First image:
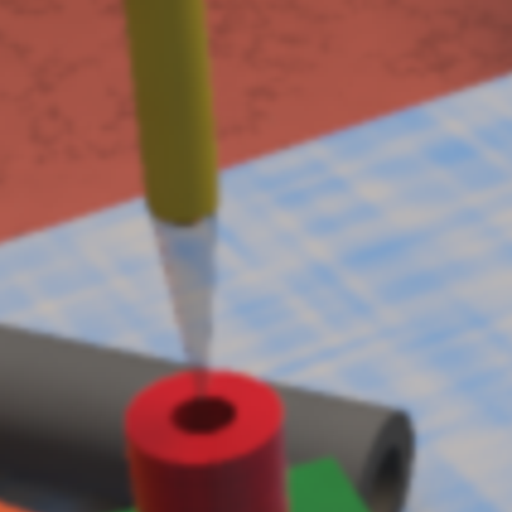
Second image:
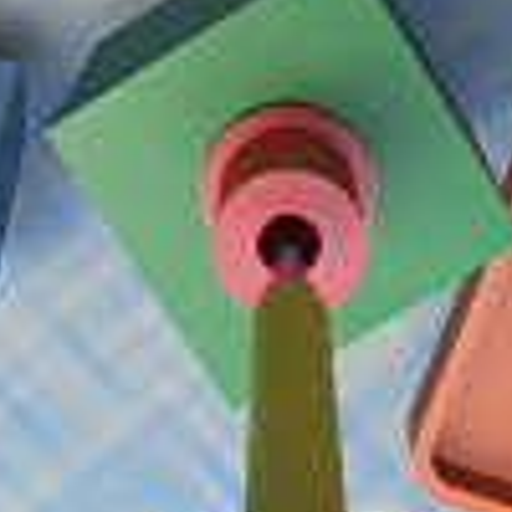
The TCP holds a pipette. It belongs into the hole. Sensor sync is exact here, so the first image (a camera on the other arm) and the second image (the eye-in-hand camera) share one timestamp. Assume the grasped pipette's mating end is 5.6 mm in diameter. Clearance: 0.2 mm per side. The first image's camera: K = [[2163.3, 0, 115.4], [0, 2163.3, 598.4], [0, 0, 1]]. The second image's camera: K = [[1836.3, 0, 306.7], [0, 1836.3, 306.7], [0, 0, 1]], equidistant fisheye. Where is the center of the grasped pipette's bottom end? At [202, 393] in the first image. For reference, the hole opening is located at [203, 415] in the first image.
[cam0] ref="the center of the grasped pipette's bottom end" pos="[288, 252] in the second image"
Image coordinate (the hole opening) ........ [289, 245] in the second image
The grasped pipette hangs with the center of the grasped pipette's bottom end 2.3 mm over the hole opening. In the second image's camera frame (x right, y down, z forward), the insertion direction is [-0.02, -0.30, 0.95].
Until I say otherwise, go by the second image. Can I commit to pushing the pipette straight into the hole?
Yes. It's lined up and straight, so guide it straight in.
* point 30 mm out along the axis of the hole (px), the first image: [173, 113]
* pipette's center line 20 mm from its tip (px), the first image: [182, 197]
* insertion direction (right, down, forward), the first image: [0.11, 0.75, 0.65]
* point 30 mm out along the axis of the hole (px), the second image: [292, 351]
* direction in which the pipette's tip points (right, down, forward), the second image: [-0.02, -0.30, 0.95]
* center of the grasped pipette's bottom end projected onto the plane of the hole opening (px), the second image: [288, 245]
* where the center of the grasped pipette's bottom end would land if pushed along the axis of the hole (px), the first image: [204, 414]
